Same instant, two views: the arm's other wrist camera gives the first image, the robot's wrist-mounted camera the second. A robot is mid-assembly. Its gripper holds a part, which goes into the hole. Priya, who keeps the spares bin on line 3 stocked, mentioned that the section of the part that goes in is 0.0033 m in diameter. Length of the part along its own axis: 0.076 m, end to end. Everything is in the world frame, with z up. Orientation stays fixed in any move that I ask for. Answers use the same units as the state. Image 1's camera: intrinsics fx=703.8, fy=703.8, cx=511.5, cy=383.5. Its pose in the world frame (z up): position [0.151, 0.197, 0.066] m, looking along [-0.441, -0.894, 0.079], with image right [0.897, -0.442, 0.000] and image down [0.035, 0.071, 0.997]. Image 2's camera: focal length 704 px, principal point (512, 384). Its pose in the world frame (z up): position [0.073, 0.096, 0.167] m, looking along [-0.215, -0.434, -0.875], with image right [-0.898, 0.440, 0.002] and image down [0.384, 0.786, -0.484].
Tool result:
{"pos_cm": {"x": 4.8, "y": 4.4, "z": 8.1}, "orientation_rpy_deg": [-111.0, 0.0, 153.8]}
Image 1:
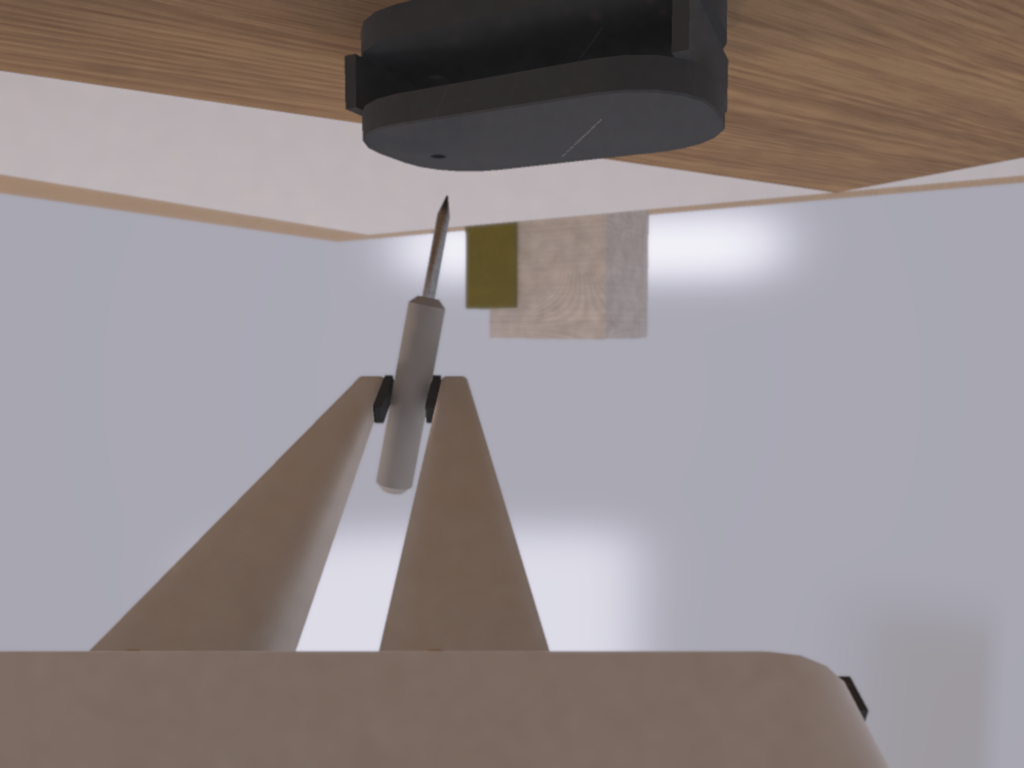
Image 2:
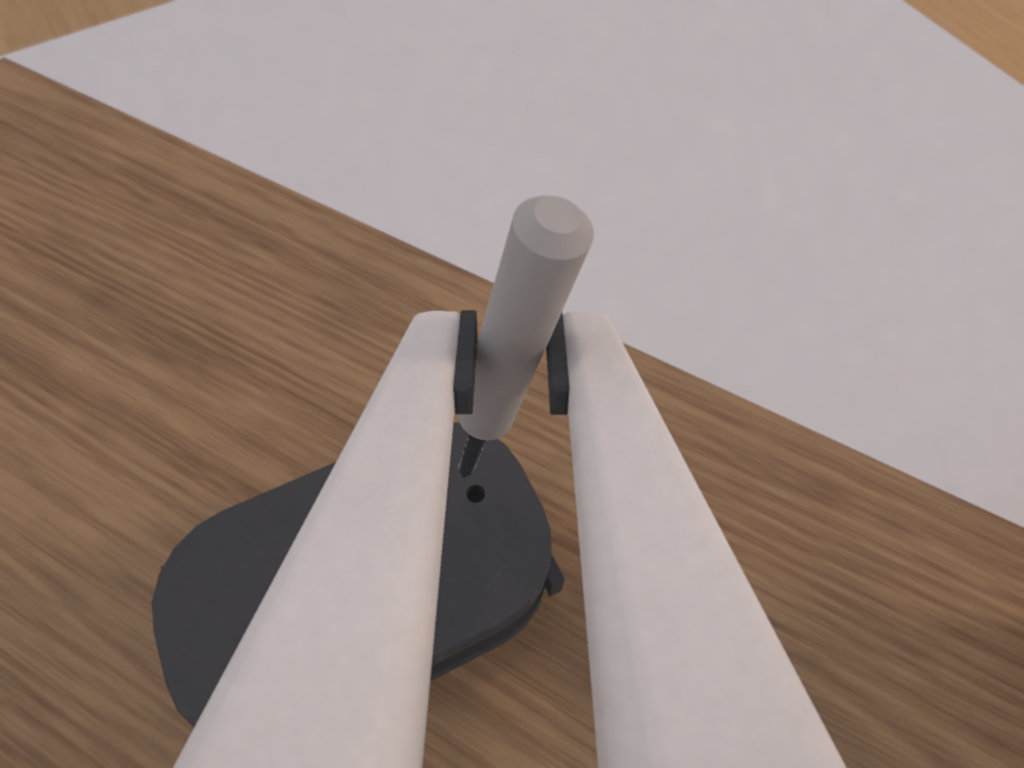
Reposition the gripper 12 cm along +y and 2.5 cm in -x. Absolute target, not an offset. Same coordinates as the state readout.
{"x": 2.3, "y": 16.4, "z": 8.1}

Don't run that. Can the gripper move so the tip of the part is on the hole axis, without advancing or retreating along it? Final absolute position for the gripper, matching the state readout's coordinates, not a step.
{"x": 4.6, "y": 4.5, "z": 8.1}
